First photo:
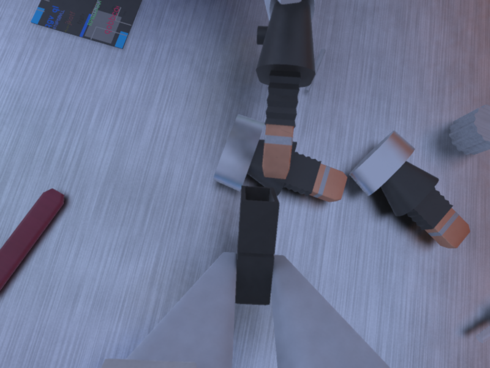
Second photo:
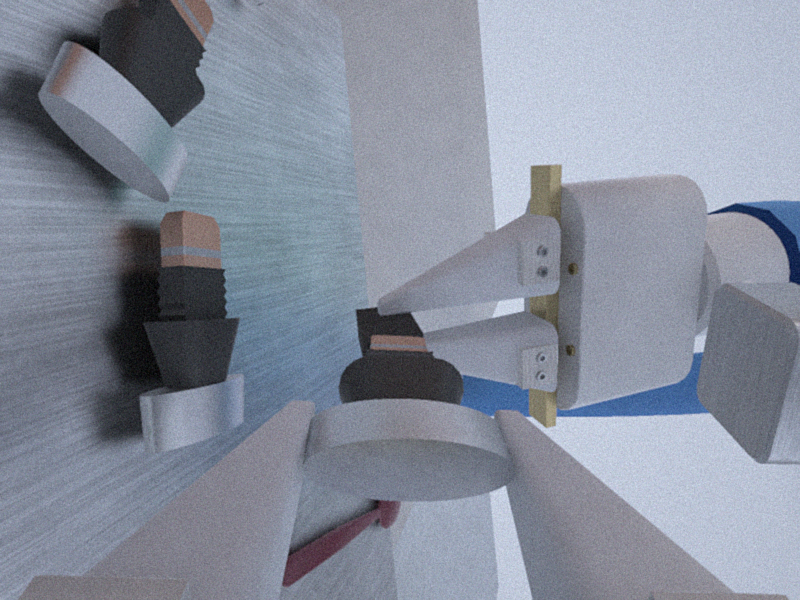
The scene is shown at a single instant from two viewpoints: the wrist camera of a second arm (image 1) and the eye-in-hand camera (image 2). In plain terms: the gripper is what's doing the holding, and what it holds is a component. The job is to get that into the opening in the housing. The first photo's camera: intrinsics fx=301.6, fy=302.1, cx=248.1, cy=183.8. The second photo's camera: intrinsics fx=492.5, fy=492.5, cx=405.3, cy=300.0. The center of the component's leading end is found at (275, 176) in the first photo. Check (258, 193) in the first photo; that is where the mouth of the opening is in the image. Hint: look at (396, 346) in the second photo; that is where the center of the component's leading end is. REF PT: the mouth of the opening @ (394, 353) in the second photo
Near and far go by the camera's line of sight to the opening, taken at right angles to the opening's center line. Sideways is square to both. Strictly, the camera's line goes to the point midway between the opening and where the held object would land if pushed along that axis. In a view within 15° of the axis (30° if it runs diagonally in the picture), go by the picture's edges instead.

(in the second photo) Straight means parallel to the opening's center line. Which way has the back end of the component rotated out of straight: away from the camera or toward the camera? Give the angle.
Toward the camera, 3°
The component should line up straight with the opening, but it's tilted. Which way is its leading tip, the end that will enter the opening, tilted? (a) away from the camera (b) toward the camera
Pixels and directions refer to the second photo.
a
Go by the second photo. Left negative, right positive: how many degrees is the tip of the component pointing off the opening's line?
6°
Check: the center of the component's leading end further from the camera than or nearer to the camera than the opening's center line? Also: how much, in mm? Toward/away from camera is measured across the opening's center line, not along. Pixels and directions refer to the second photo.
nearer, 4.9 mm
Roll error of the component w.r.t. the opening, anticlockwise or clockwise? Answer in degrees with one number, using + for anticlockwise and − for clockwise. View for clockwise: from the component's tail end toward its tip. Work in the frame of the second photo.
-8
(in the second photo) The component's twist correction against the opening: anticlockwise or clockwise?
The twist correction is anticlockwise.
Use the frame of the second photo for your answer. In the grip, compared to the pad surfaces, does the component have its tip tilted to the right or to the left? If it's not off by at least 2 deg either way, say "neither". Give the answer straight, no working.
neither
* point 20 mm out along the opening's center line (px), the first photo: (263, 135)
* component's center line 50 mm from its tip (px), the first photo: (290, 21)
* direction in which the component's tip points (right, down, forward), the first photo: [-0.09, 0.99, 0.13]
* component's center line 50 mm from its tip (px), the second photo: (405, 423)
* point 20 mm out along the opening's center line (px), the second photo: (404, 378)
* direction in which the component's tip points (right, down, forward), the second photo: [-0.06, -0.25, 0.97]
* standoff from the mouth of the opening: 6.6 mm
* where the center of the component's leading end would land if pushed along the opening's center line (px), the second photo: (393, 339)
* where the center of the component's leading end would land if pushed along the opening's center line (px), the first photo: (273, 194)
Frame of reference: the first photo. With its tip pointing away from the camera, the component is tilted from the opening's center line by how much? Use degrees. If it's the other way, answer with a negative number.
-6
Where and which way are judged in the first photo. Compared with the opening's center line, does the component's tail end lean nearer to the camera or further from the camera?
further
